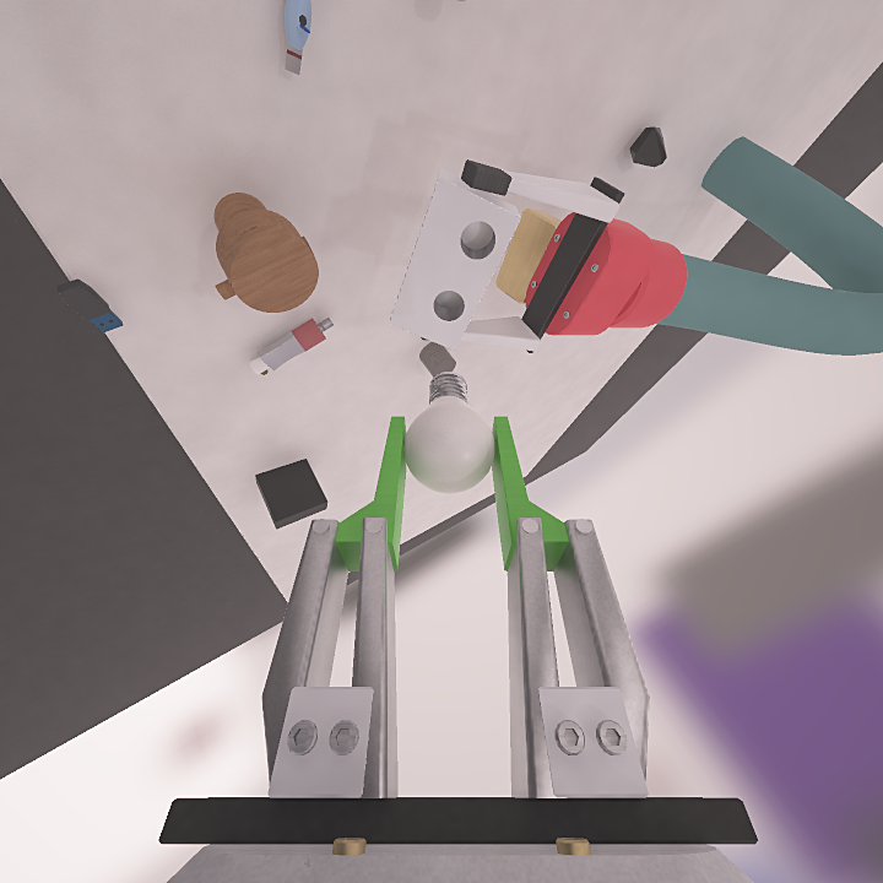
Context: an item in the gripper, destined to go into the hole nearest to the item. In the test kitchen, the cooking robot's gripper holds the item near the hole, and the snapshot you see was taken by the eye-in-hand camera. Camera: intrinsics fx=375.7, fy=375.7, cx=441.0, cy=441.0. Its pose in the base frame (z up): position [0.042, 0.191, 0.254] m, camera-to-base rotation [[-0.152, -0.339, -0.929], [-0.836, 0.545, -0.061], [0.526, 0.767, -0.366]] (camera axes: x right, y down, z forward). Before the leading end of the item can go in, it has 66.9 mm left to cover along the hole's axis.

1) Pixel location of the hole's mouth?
(448,306)

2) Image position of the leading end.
(448,385)

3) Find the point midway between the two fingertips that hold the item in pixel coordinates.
(449,434)

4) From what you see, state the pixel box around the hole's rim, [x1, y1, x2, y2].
[433, 290, 464, 321]

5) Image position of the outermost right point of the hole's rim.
(464,307)

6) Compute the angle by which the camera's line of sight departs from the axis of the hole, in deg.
23

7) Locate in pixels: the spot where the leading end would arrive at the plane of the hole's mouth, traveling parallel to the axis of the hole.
(451,319)

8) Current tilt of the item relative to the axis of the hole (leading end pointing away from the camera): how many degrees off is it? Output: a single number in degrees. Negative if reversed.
-4

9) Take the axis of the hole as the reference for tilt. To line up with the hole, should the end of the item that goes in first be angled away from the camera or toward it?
away

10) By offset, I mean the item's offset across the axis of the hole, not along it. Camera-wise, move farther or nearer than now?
Nearer

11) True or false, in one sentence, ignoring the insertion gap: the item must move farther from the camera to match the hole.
False, it must not move farther from the camera.

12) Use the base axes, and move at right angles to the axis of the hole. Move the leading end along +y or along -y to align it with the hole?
-y

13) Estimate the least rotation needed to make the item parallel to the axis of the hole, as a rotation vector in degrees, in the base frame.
[-1, 4, -1]

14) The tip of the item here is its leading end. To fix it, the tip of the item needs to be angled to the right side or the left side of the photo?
It needs to be angled to the right side.

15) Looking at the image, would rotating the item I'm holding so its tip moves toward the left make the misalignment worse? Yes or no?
Yes

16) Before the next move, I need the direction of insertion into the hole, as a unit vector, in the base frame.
[-0.45, -0.45, -0.77]

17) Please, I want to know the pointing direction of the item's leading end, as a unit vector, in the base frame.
[-0.39, -0.44, -0.81]

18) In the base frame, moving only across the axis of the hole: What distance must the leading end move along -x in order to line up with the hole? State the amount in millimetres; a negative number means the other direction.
-6.9
